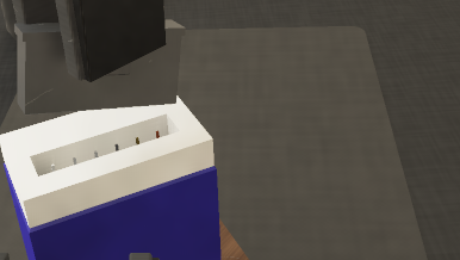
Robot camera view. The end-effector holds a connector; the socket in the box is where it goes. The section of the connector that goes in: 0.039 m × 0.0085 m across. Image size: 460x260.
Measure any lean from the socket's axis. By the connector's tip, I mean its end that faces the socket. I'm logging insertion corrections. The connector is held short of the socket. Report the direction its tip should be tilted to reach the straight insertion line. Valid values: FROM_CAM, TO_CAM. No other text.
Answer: FROM_CAM

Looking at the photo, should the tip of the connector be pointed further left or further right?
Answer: It should be pointed further right.

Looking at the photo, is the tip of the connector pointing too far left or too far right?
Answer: It's pointing too far left.

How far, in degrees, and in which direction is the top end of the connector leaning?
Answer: 10.8° to the right

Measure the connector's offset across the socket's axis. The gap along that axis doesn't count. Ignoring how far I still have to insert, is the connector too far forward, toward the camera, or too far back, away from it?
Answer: It's too far forward.

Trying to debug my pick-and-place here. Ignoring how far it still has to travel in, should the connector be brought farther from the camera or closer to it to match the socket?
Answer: Farther

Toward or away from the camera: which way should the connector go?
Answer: Away from the camera

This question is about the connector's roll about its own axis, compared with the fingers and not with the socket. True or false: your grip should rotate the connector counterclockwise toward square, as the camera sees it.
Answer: True

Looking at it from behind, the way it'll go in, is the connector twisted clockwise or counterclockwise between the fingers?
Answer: clockwise

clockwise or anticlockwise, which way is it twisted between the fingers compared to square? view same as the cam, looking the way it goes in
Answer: clockwise
